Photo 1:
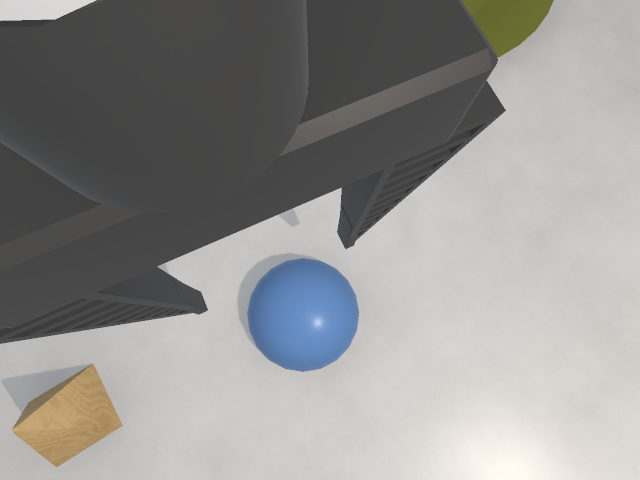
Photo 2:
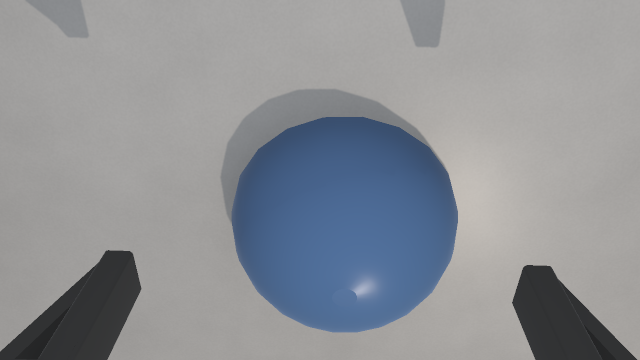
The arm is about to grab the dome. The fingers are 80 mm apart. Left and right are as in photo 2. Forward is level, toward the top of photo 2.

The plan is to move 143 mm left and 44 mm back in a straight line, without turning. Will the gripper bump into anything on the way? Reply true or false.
false
